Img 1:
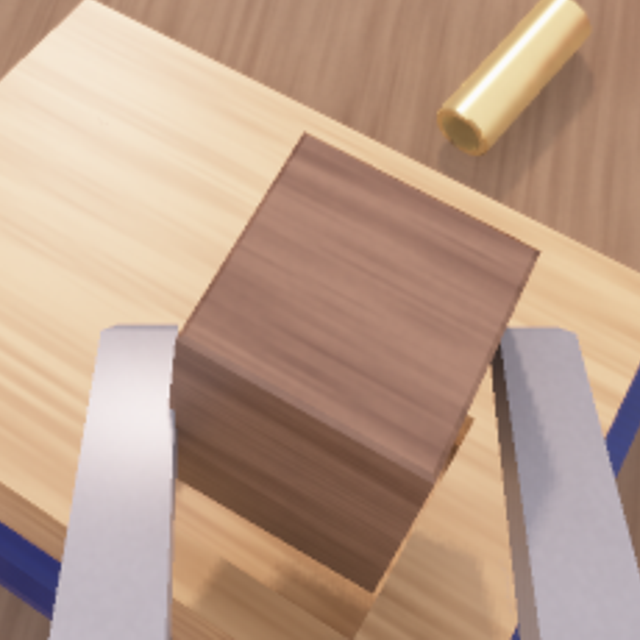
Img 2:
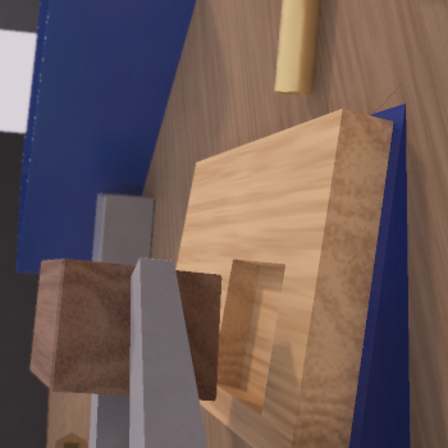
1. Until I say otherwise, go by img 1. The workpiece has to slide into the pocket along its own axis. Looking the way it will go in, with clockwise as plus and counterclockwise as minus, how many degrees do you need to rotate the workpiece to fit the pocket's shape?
+3.9°
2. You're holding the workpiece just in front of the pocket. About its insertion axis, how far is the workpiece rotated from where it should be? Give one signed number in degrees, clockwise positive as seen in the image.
-3.9°
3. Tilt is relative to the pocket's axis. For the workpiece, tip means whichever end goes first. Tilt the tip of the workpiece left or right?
Right
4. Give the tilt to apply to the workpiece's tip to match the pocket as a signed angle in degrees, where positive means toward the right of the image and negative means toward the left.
+3.1°
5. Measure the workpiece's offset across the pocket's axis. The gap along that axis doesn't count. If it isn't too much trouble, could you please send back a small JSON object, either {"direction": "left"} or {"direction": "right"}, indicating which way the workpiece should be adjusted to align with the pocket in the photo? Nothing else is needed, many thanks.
{"direction": "left"}
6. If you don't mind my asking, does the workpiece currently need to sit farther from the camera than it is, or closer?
farther
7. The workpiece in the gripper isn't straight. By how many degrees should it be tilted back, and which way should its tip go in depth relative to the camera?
7.8°, tip toward the camera
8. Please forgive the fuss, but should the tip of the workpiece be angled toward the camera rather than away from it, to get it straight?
Yes
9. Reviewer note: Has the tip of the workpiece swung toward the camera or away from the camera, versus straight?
The tip has swung 7.8° away from the camera.
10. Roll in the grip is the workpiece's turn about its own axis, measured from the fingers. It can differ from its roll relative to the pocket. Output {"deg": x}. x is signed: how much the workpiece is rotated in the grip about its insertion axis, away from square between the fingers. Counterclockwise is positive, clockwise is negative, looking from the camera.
{"deg": -28.3}
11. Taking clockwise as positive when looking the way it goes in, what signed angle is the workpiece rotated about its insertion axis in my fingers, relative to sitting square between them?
28.3°
